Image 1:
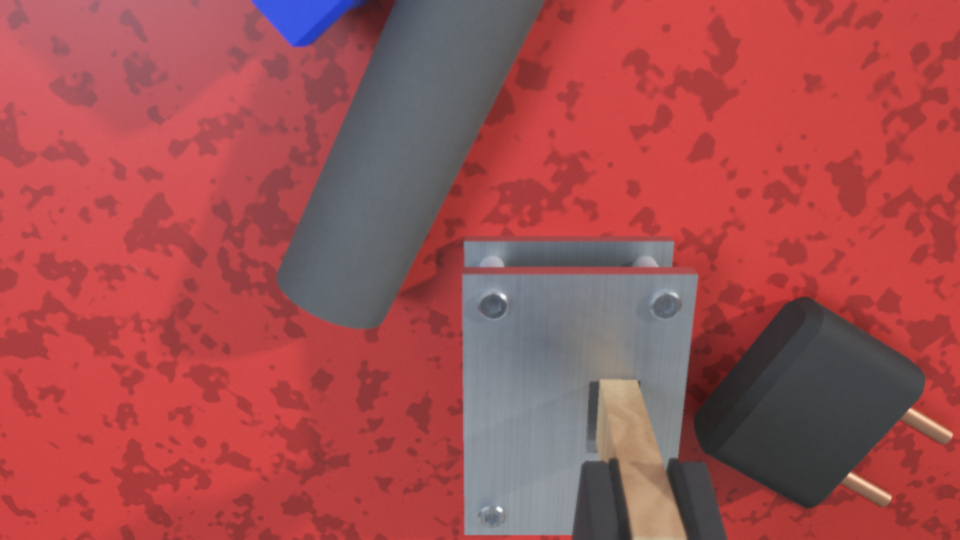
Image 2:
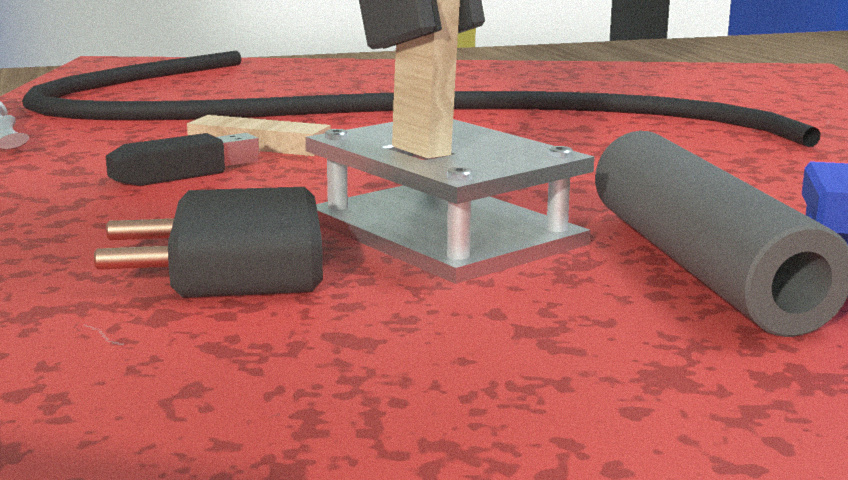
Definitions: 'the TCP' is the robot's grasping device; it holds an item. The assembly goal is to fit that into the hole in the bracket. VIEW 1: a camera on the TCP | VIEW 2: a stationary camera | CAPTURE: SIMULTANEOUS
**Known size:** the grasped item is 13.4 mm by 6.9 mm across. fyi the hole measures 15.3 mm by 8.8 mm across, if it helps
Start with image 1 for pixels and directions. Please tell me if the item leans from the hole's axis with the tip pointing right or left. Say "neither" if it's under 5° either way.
neither
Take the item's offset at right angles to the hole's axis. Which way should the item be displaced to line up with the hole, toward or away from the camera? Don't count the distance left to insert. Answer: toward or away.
away
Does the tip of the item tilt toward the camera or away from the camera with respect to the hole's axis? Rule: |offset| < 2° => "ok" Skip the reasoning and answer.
ok
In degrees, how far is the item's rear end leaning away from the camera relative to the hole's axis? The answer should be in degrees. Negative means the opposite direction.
-1
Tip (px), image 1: [616, 411]
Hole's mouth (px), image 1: [612, 417]
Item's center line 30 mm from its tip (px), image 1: [640, 513]
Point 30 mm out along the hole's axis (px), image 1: [644, 522]
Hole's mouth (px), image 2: [418, 150]
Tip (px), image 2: [421, 150]
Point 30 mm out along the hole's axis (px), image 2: [419, 21]
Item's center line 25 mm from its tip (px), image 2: [426, 42]
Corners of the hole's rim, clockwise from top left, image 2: [383, 146], [412, 141], [453, 153], [424, 159]
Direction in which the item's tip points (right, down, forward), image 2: [-0.05, 0.95, 0.30]
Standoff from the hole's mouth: 0.4 mm
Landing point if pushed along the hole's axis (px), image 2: [421, 152]
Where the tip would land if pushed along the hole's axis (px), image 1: [615, 409]
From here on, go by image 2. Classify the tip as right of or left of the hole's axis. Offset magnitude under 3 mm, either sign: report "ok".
ok
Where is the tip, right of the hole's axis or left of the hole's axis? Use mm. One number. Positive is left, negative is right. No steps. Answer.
-0.6
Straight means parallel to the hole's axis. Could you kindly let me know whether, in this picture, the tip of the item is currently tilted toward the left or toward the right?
The tip is tilted toward the left.
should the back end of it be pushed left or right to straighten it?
left
